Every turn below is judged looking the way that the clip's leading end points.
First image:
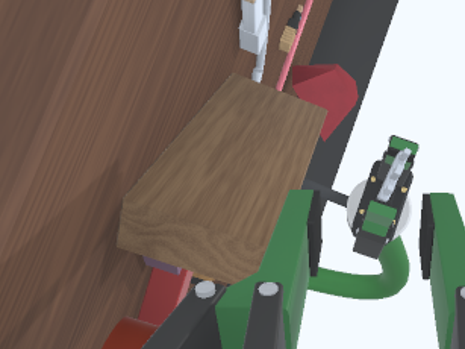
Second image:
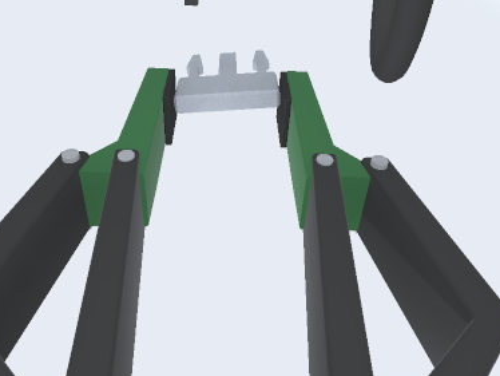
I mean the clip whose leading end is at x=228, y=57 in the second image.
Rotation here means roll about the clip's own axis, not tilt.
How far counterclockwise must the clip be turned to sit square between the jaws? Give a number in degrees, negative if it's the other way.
-5.8
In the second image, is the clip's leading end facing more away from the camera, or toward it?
Away
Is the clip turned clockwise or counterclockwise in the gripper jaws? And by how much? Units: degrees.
5.8° counterclockwise
